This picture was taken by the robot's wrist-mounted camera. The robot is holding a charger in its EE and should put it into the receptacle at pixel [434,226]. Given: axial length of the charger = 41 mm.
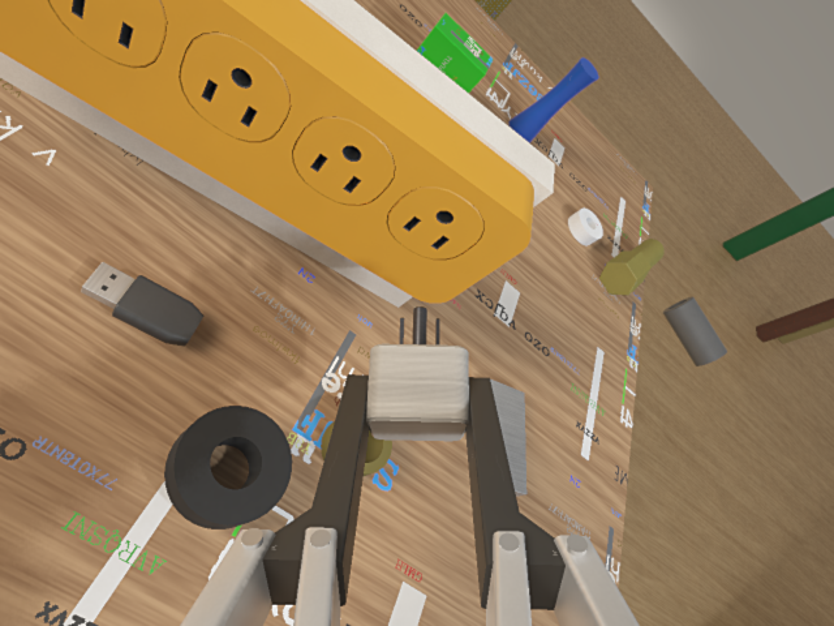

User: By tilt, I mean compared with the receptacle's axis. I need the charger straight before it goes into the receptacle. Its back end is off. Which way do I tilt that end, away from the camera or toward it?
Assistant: Toward the camera.

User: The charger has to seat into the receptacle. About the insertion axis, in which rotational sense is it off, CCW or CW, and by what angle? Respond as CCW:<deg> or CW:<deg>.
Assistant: CCW:34

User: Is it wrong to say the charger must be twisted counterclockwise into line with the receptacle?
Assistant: Yes

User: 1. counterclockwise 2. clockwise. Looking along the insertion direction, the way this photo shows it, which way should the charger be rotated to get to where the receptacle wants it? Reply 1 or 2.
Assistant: 2

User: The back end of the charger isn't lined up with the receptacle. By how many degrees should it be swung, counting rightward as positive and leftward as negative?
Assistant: -11°

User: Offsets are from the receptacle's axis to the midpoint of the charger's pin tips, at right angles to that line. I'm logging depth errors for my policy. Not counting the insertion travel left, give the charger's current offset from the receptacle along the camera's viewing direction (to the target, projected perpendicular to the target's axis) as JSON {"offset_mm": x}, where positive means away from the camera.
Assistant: {"offset_mm": 20}

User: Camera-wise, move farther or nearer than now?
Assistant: Nearer
